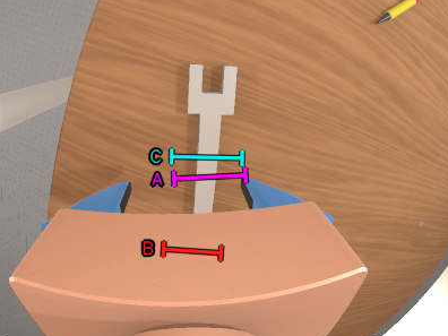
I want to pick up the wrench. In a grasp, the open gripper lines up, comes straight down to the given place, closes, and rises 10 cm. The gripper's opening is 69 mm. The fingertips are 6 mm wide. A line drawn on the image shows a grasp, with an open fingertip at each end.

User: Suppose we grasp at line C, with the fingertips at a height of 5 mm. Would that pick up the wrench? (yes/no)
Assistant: yes
